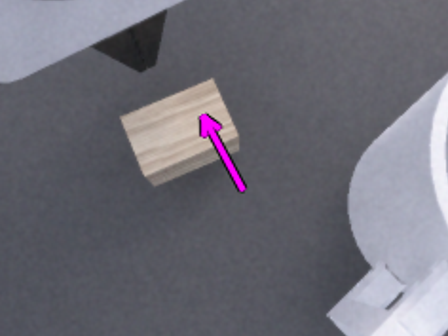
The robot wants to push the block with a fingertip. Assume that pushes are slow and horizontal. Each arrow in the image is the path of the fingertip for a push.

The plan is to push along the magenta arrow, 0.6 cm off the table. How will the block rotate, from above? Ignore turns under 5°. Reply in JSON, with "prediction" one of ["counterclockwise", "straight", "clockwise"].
{"prediction": "counterclockwise"}

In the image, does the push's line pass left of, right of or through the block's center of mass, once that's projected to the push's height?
Right of it

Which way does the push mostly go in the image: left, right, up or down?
up

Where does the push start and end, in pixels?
From (242, 188) to (204, 117)
